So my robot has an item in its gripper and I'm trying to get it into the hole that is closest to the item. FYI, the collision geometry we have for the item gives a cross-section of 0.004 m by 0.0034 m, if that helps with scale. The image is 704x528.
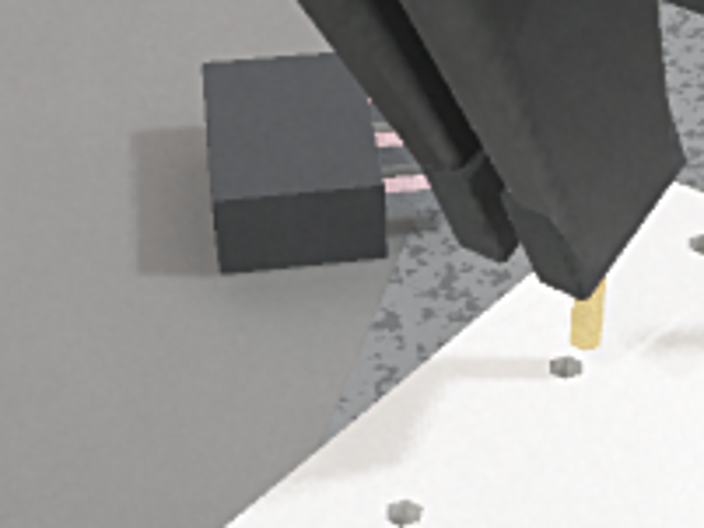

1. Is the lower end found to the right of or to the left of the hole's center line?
Right

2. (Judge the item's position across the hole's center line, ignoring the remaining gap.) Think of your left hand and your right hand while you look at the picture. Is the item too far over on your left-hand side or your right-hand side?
It's too far over on the right-hand side.

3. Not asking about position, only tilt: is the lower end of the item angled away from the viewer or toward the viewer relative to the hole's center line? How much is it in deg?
Unclear from this view: somewhere between 26.0 degrees toward and 3.0 degrees away. A closer look or another angle would help.

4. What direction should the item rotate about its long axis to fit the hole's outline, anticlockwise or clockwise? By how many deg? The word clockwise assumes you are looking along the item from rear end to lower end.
Hard to tell from this view: somewhere between 19.0 degrees clockwise and 16.0 degrees anticlockwise. A closer look or another angle would help.

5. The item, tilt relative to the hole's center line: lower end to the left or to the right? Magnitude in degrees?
Left, 2.9 degrees
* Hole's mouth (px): [566, 367]
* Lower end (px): [585, 342]
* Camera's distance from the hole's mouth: 23.5 cm
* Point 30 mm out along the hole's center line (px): [569, 143]
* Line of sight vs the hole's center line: 49.9 degrees
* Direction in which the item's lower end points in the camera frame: [-0.09, 0.85, 0.51]
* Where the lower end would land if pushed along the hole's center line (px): [584, 367]
